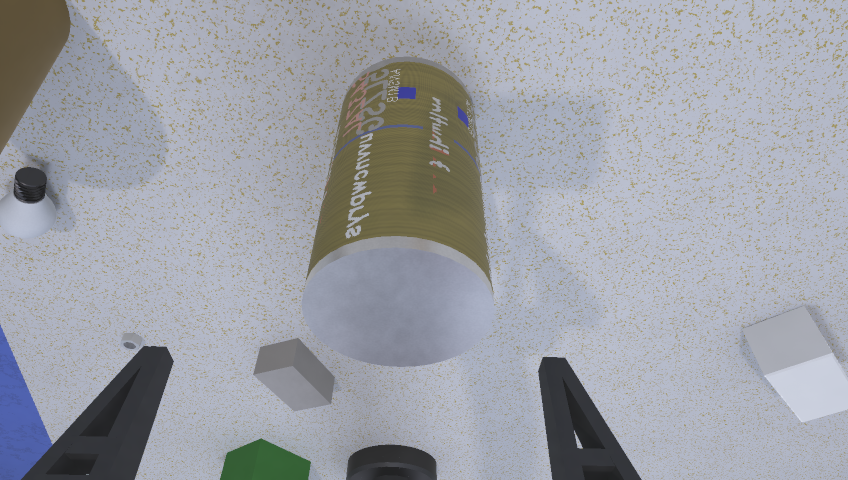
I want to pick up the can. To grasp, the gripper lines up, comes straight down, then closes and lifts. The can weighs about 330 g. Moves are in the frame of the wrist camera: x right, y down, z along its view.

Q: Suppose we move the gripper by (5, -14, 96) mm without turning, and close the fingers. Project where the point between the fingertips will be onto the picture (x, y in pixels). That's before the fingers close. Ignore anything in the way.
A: (400, 268)

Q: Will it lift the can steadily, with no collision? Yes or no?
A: Yes

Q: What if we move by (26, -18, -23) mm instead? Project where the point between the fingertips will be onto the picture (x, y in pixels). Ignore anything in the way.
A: (494, 279)

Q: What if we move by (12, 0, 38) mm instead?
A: (416, 329)

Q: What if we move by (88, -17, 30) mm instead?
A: (707, 270)

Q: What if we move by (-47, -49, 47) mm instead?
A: (214, 157)

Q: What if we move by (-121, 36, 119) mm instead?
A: (102, 384)

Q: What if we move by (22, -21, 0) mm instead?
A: (462, 258)

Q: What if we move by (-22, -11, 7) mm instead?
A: (261, 303)

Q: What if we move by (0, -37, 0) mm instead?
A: (356, 182)
